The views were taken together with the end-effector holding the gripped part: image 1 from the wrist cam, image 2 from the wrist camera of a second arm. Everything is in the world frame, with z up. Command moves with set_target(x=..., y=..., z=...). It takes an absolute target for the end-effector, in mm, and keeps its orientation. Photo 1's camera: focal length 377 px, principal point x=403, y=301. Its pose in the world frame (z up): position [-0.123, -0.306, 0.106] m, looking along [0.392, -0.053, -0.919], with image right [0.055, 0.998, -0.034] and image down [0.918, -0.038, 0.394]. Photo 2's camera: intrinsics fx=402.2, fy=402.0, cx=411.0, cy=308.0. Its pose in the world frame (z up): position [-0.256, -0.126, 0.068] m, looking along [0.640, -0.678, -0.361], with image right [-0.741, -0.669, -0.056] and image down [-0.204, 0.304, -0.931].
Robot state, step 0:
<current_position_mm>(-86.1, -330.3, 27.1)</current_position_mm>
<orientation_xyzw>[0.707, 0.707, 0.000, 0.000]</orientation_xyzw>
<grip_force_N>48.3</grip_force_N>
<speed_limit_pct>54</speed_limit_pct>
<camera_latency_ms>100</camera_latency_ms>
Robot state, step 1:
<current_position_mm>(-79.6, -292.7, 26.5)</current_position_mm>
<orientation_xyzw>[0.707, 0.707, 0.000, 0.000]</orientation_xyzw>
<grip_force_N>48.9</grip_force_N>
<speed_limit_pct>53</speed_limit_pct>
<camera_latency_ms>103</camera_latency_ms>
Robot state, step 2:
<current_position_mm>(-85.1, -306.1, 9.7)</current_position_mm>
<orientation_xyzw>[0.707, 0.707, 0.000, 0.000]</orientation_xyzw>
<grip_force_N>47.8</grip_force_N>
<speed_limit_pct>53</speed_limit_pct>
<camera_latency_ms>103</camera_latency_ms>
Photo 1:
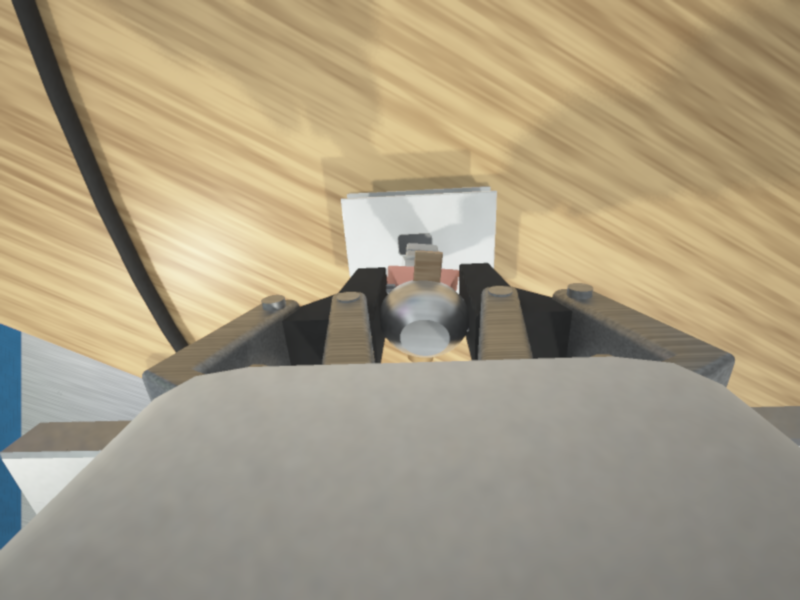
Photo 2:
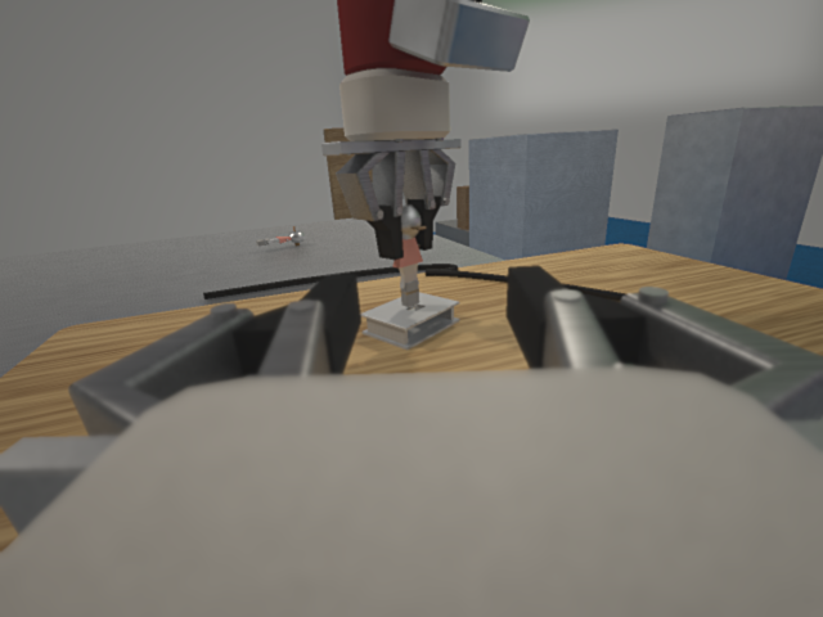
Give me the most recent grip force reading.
47.8 N
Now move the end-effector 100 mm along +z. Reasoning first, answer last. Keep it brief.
Now at (-85.1, -306.1, 9.7)
Move by (0.0, 0.0, 100.0)
x: -85.1 + 0.0 = -85.1
y: -306.1 + 0.0 = -306.1
z: 9.7 + 100.0 = 109.7
So: set_target(x=-85.1, y=-306.1, z=109.7)
